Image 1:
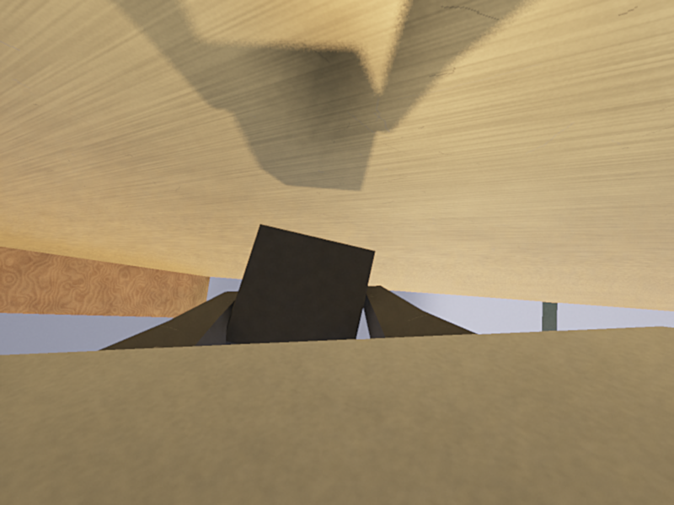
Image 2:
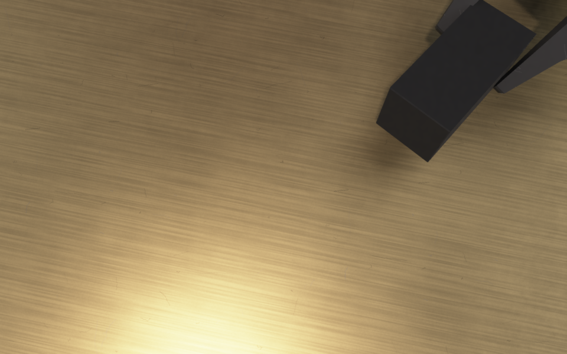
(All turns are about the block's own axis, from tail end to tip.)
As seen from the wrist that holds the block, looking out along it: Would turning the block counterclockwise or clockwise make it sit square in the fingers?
counterclockwise

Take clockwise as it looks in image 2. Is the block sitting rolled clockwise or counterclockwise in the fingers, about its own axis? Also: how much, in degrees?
16 degrees counterclockwise
